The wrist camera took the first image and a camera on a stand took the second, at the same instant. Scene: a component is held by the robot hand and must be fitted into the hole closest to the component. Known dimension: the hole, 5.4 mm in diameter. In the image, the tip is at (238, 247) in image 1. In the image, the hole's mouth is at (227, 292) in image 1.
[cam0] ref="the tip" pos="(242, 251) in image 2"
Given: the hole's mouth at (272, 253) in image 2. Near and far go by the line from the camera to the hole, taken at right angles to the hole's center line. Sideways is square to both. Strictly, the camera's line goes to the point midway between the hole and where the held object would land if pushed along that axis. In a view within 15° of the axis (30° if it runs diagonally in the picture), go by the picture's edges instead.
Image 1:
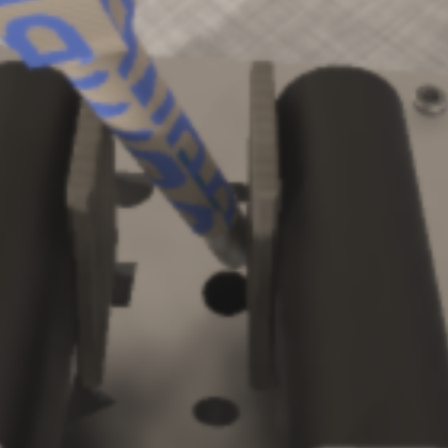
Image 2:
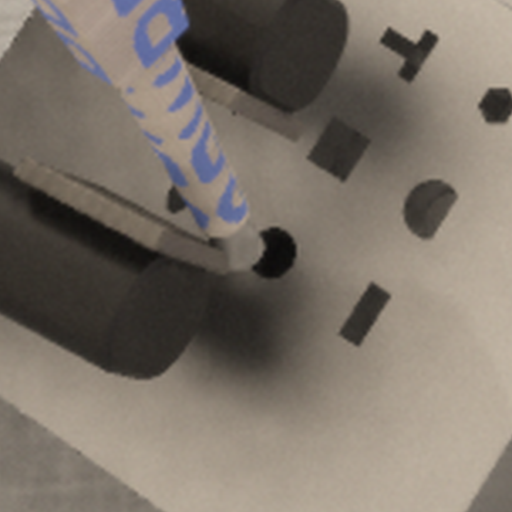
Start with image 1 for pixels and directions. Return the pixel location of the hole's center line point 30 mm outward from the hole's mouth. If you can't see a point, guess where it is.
(224, 87)
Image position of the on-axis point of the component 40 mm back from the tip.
(67, 5)
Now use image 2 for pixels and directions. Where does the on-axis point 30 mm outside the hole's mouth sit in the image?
(158, 197)
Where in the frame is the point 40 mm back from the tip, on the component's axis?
(125, 25)
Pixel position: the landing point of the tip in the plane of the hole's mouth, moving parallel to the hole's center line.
(267, 263)
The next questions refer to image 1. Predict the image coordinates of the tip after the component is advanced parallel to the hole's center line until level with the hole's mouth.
(239, 291)
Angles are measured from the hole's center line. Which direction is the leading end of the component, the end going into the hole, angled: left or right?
right
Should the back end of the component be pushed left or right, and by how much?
Right, 20.4°
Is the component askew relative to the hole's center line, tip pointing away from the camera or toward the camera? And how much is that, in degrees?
away, 7.2 degrees
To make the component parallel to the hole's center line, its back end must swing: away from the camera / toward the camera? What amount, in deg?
away, 7.2 degrees
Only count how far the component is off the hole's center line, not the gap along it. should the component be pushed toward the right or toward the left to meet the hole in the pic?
toward the left
